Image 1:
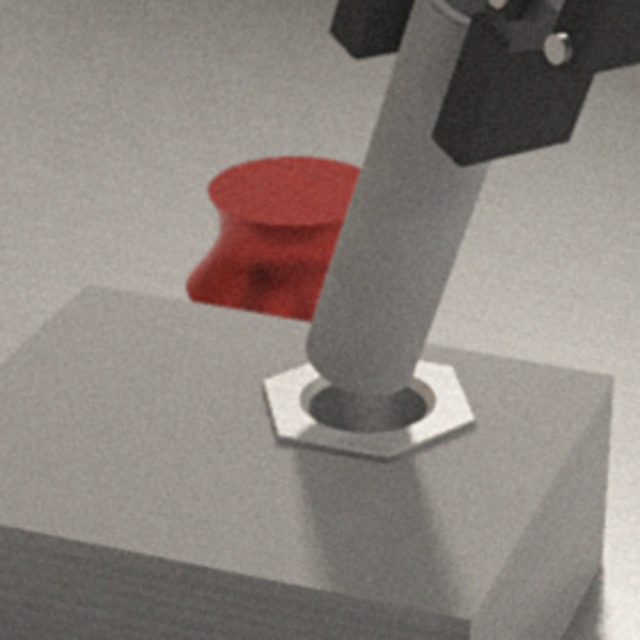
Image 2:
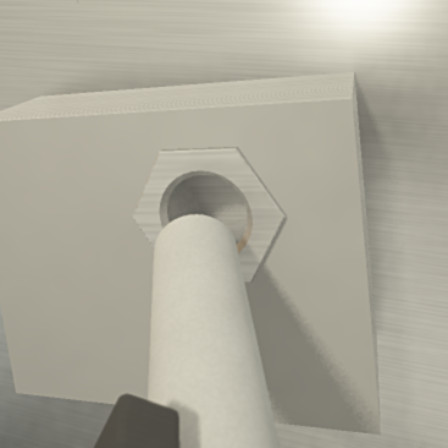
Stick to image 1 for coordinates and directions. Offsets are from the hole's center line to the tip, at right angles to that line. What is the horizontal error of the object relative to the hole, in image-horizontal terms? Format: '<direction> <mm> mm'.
left 1.6 mm
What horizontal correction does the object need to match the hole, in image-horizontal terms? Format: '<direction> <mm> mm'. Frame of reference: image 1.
right 1.6 mm
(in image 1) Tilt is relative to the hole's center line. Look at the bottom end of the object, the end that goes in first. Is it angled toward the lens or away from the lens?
away
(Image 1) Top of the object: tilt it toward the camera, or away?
Away
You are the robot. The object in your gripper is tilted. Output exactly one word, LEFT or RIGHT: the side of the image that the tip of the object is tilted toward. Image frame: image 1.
LEFT
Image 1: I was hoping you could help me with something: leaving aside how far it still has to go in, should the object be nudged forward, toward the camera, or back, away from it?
back
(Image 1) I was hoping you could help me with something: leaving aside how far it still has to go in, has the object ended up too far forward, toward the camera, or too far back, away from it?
forward
